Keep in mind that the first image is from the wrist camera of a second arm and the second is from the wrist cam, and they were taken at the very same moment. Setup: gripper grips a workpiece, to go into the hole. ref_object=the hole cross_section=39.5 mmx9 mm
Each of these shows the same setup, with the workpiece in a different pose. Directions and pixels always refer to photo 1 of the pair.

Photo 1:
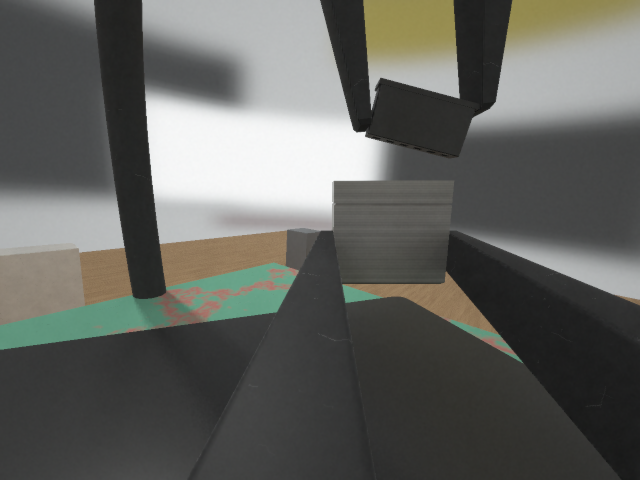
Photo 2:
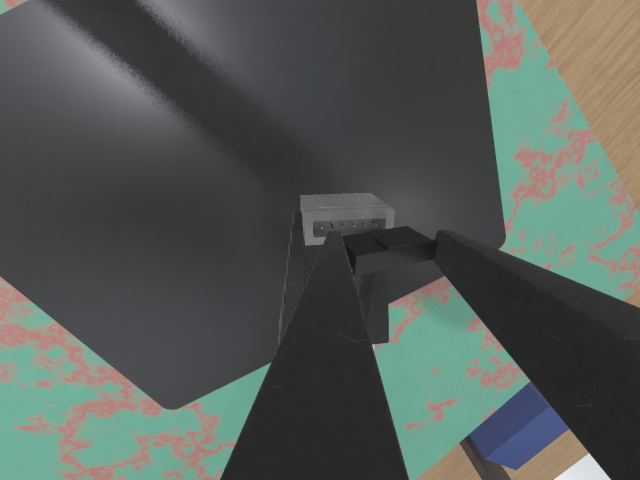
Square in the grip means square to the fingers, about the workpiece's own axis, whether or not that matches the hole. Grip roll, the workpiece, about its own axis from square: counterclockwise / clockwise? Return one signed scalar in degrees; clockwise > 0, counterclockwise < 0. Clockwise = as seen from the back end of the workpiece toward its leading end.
0.7
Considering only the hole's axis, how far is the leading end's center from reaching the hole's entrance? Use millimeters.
14.1 mm

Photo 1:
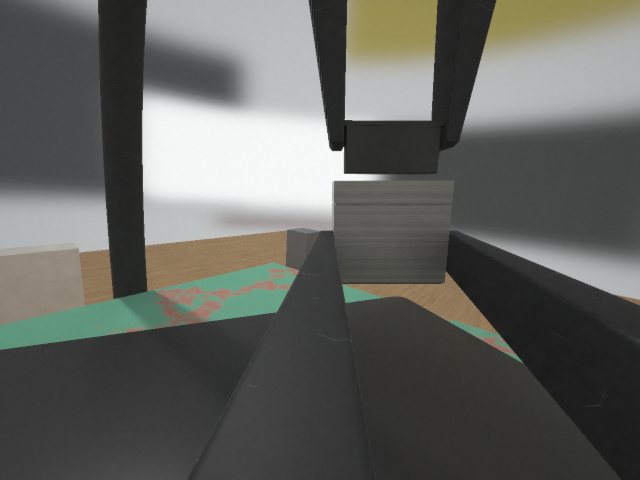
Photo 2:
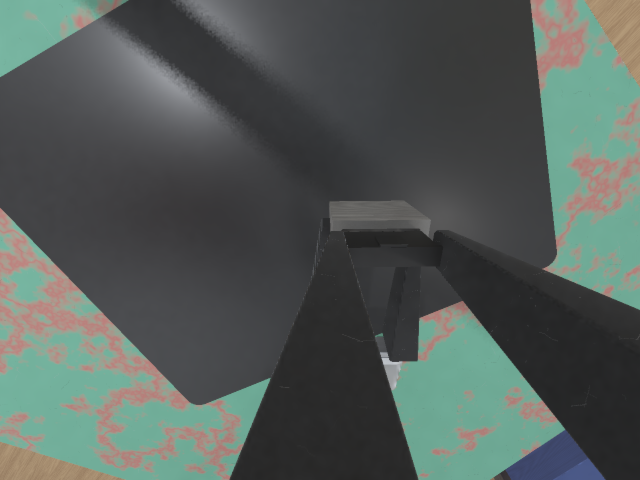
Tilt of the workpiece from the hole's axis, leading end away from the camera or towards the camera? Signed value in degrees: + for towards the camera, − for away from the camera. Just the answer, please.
-0.1
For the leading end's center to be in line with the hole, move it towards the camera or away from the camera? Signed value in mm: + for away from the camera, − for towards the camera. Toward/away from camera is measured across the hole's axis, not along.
0.0
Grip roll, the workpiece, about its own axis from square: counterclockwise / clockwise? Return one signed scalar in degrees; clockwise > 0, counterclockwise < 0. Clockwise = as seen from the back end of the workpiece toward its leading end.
0.0
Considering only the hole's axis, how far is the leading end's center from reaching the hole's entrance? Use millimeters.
3.1 mm

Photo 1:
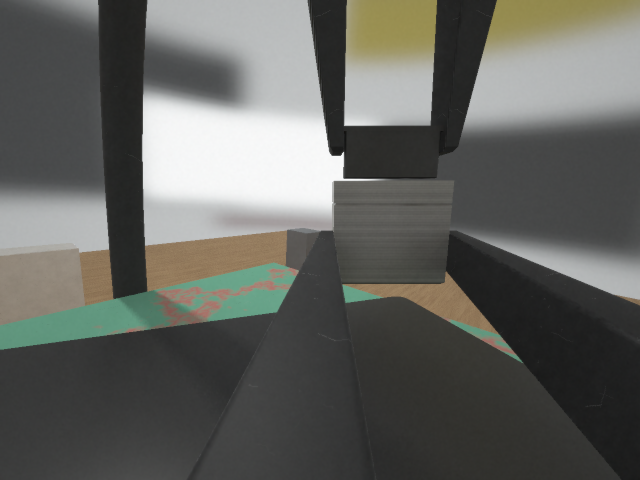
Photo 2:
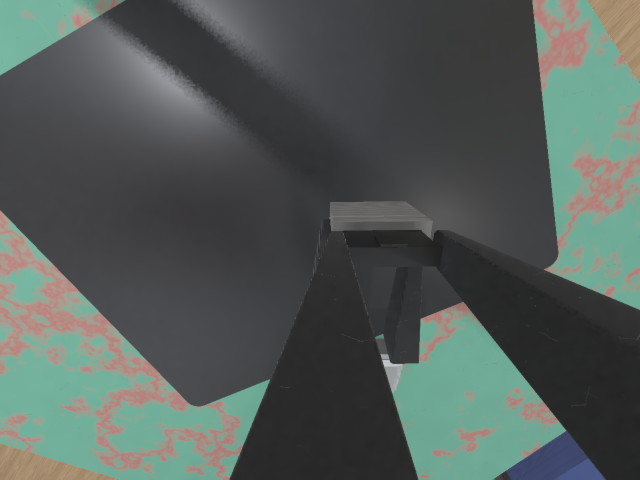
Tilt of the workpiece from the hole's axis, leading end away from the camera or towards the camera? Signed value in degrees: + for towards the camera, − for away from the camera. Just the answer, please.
0.0
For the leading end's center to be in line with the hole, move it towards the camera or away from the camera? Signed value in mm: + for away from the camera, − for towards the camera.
0.0
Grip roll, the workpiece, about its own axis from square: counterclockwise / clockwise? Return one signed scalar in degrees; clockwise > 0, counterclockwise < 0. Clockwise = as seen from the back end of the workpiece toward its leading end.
0.0
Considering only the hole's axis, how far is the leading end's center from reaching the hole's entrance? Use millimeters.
1.1 mm

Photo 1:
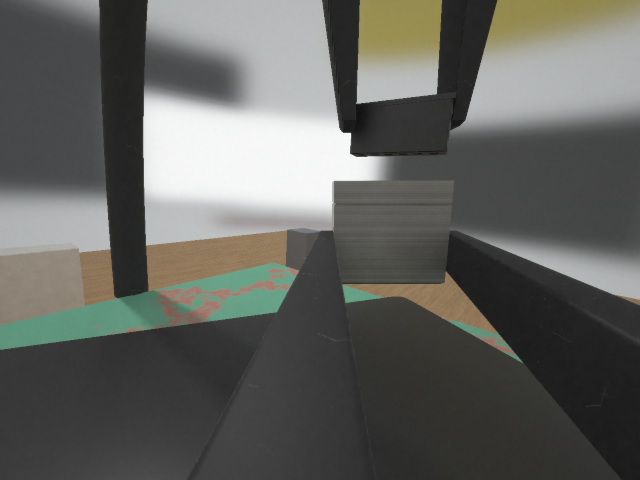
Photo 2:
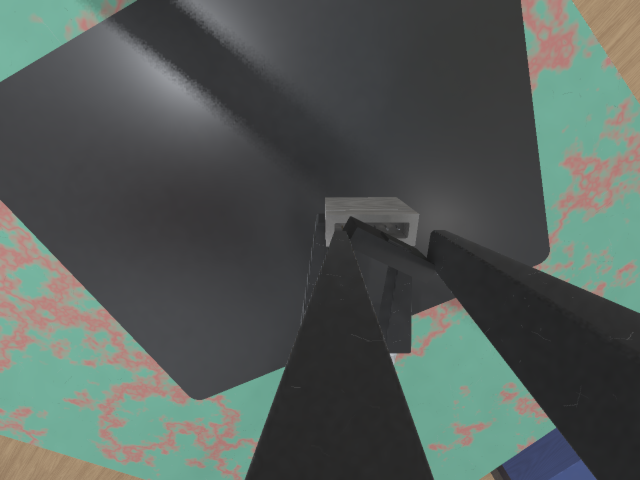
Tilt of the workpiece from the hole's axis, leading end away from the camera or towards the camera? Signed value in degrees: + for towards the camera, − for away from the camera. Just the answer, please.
2.0
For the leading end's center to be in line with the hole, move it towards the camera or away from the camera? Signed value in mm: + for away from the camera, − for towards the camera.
0.4
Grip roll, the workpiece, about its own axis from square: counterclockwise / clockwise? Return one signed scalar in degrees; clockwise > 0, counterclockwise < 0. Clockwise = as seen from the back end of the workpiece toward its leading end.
27.6
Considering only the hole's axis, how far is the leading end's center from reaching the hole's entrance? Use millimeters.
11.0 mm
